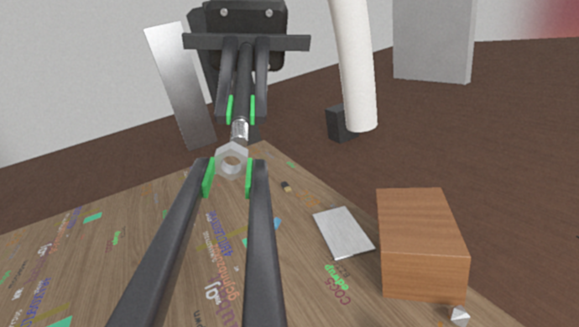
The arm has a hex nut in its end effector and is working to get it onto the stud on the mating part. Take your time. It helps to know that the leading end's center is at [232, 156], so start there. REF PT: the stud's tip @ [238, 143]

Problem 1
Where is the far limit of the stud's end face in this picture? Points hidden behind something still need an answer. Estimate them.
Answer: [238, 150]
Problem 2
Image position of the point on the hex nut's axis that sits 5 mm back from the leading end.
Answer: [231, 162]
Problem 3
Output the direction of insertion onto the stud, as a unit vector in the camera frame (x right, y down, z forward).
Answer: [0.00, -0.65, 0.76]
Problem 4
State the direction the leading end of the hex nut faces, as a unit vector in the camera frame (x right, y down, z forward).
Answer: [0.01, -0.49, 0.87]
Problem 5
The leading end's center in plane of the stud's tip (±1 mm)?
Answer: no
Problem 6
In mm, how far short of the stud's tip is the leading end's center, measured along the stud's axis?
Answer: 8.6 mm
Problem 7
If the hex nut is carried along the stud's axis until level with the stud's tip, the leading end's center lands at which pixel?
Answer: [234, 144]
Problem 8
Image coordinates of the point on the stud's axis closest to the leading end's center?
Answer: [237, 155]
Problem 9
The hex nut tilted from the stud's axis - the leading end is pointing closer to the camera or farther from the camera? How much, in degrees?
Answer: farther, 11°
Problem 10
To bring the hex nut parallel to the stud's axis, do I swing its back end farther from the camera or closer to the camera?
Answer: farther
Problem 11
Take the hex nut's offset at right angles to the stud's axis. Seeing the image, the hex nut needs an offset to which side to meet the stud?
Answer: The right
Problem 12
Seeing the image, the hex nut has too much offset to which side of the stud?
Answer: The left
